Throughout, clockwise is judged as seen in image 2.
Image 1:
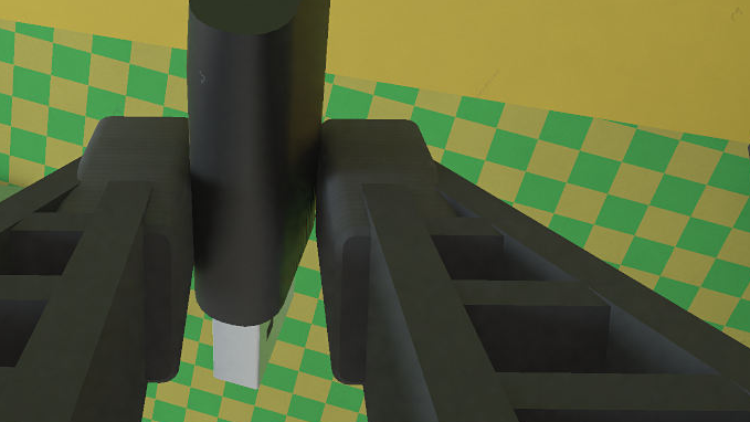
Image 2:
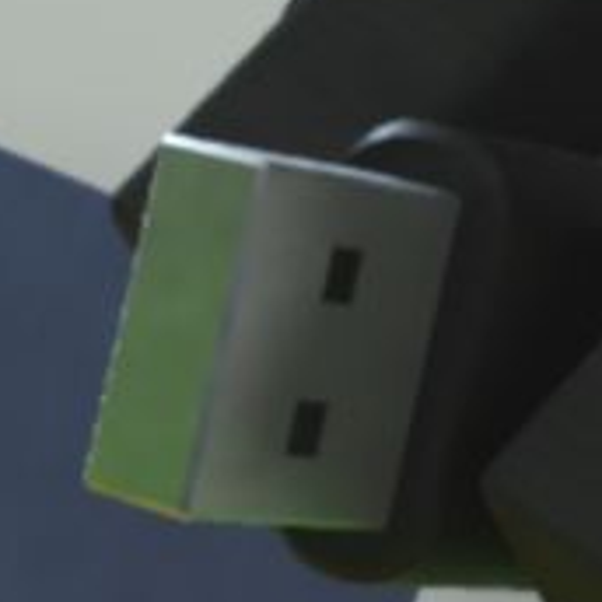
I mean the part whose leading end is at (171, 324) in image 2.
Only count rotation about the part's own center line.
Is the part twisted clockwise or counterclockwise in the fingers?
counterclockwise
